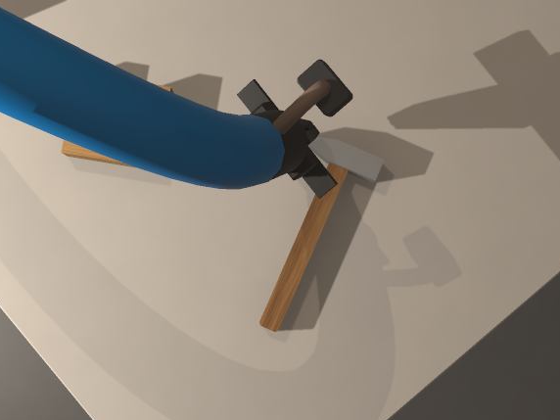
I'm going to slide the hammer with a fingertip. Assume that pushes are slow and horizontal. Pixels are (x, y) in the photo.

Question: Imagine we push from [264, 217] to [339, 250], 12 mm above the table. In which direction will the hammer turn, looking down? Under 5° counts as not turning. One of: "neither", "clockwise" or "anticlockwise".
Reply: anticlockwise
